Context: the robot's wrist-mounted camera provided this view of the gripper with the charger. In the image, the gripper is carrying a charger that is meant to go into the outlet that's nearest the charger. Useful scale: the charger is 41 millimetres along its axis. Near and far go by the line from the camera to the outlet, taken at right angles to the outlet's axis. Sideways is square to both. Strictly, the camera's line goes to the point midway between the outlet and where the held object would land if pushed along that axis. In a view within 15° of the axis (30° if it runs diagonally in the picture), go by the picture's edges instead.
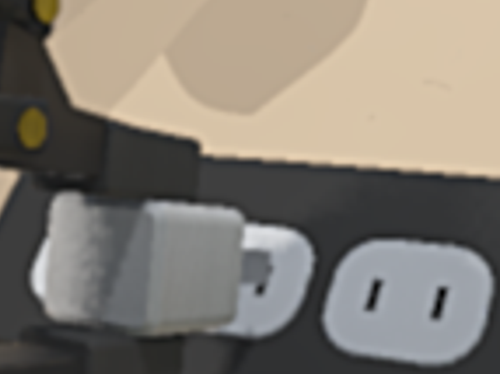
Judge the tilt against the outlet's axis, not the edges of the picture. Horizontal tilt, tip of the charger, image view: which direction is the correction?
Left
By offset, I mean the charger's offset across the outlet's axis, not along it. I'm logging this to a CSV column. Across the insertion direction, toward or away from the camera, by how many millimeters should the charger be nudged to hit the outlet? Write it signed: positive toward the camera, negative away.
-5.7
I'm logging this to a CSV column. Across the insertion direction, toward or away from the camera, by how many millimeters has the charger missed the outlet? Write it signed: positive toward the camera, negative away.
5.7
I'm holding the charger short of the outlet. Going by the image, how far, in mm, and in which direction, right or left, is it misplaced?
1.9 mm, right
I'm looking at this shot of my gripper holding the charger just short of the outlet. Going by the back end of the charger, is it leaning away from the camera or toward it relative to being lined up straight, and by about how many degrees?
Toward the camera, 19°
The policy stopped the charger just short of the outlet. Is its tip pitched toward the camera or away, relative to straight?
Its tip is pitched away from the camera.
